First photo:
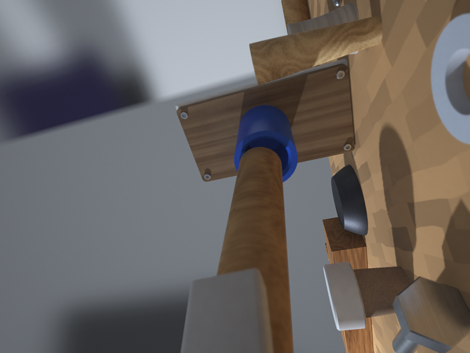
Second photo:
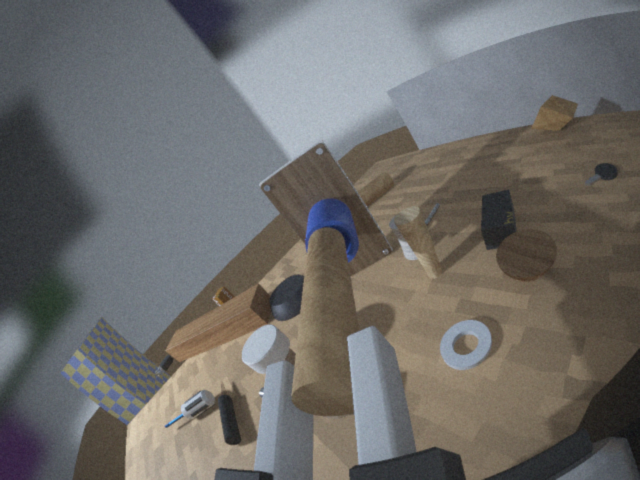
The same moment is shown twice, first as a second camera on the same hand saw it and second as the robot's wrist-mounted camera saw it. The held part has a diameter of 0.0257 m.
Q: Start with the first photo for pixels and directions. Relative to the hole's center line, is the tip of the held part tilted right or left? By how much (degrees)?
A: right, 2°
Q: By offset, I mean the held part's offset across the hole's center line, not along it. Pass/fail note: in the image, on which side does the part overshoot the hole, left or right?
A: Left
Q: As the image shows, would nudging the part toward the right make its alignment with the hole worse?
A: No
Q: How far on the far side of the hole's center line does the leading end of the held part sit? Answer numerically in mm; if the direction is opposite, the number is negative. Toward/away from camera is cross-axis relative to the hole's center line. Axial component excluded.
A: 3.0
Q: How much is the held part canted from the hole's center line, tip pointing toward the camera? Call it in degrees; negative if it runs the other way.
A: -1
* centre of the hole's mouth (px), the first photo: [265, 160]
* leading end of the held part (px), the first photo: [260, 166]
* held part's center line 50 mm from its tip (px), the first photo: [256, 217]
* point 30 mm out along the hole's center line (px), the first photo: [266, 187]
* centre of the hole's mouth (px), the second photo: [332, 245]
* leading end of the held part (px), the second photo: [326, 244]
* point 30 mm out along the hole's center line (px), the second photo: [333, 268]
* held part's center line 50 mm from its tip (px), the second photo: [327, 284]
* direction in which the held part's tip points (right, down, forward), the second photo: [0.01, -0.42, 0.91]
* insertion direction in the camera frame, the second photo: [0.01, -0.46, 0.89]
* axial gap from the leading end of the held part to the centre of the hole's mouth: 1.7 mm
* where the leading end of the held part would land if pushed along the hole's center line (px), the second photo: [326, 243]
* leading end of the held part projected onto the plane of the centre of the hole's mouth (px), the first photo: [260, 164]
